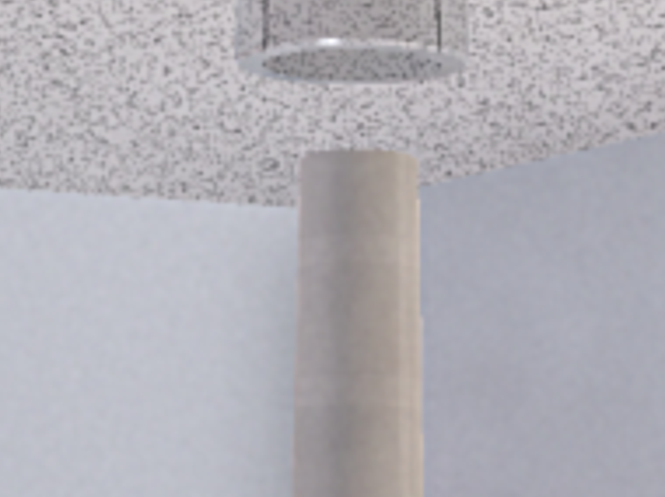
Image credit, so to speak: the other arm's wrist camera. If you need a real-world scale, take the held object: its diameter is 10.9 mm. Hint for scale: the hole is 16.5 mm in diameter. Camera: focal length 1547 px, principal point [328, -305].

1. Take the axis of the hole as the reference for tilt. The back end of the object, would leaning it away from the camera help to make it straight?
Yes
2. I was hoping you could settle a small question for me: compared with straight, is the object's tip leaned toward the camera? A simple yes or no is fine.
No
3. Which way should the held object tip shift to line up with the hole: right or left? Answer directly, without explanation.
left
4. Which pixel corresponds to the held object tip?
[358, 162]
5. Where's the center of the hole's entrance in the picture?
[351, 65]
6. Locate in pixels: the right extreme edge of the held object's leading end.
[418, 162]
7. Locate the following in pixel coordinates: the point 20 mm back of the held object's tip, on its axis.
[358, 401]
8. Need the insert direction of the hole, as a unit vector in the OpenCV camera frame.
[0.01, -0.92, 0.40]
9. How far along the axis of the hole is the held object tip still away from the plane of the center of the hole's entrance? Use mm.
8 mm
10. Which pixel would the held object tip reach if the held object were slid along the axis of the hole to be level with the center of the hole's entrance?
[358, 69]
